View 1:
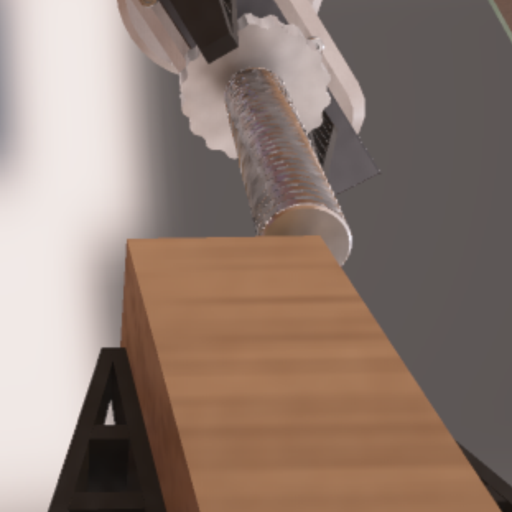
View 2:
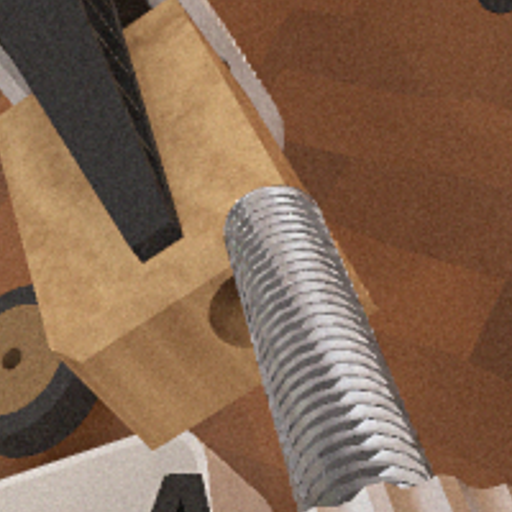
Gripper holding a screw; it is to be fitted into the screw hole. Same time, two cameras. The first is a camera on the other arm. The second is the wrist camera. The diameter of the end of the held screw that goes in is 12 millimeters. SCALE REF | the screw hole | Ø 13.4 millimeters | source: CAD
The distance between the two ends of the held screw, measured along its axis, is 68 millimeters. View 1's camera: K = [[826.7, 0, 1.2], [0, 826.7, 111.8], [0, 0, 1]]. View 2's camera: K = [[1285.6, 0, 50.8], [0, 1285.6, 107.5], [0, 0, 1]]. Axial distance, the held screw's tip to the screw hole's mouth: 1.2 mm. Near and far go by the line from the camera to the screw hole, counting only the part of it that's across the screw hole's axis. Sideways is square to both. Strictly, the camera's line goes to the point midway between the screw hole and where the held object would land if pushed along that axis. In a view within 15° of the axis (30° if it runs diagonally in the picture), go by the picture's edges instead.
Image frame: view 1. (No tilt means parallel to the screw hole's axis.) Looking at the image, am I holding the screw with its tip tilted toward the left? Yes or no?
Yes

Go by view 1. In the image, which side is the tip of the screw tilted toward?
Left

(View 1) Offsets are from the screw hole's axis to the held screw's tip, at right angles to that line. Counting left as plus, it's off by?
-12.7 mm

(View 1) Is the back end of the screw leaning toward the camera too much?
No

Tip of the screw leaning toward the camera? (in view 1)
Yes

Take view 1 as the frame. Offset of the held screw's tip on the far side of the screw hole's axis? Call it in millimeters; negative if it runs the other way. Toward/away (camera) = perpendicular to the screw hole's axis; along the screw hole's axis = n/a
-1.3

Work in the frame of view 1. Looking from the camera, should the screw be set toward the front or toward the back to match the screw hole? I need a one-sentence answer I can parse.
It should be set toward the back.
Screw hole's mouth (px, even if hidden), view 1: (222, 296)
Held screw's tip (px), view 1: (305, 244)
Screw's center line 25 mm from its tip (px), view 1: (279, 166)
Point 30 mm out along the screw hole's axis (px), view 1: (176, 185)
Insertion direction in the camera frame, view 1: [0.01, 0.42, -0.91]
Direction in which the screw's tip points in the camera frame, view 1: [-0.17, 0.35, -0.92]
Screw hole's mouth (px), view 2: (261, 306)
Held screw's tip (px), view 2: (272, 227)
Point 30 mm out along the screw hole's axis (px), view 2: (352, 492)
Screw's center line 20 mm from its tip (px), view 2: (306, 324)
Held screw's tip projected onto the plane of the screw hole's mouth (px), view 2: (269, 221)
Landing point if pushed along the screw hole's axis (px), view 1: (309, 250)
